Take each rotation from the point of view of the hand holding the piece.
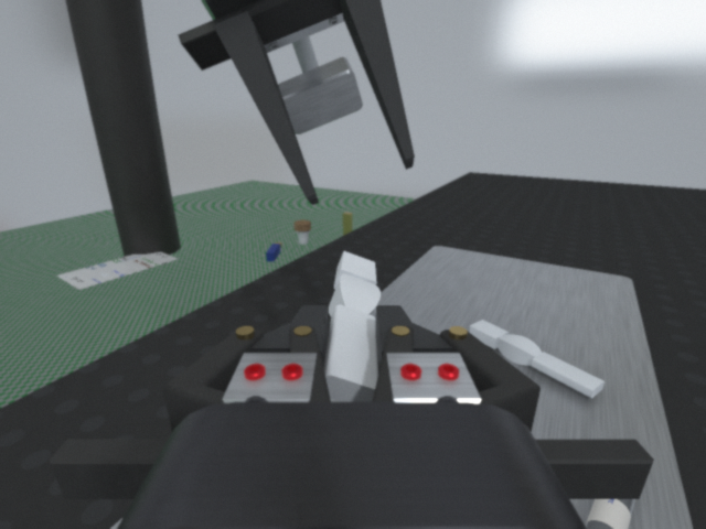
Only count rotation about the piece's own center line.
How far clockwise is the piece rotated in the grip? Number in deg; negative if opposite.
21
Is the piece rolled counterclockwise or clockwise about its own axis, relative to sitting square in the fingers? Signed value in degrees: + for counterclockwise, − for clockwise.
-21
